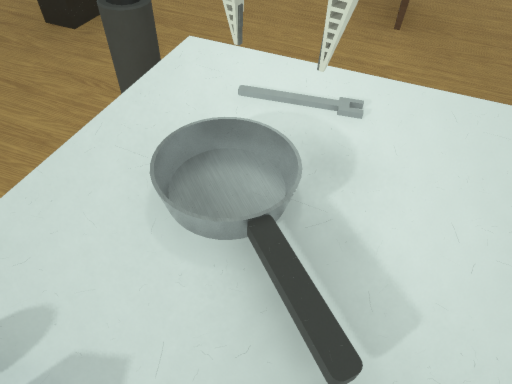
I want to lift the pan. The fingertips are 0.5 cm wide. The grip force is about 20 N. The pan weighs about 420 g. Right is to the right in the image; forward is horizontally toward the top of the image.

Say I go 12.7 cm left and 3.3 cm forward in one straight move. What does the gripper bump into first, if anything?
Nothing
